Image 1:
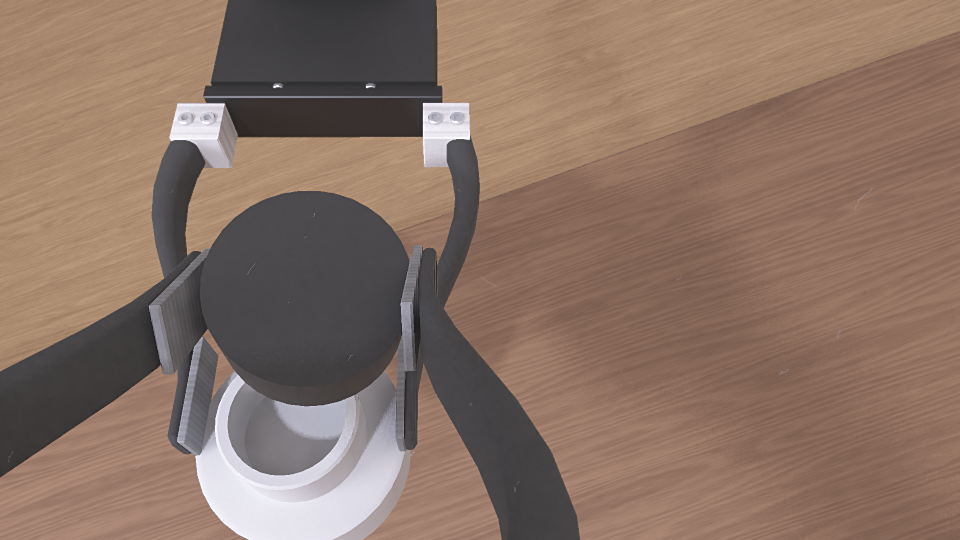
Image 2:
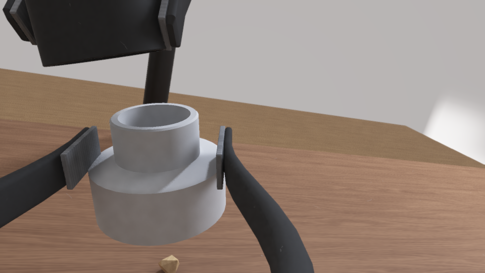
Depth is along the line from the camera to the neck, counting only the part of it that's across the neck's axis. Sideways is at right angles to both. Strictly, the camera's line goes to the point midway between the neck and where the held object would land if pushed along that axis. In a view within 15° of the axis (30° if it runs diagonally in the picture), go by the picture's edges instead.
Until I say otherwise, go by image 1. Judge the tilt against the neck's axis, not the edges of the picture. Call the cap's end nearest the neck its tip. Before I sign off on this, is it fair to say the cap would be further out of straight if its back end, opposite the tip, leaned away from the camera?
No

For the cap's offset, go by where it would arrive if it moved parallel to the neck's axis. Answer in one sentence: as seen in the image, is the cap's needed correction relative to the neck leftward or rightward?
Its needed correction is leftward.

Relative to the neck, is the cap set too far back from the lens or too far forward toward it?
Too far back from the lens, 9 mm.

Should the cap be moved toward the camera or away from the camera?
toward the camera

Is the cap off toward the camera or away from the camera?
away from the camera

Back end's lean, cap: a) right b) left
a

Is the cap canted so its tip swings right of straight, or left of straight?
Left

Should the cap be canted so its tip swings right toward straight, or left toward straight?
Right
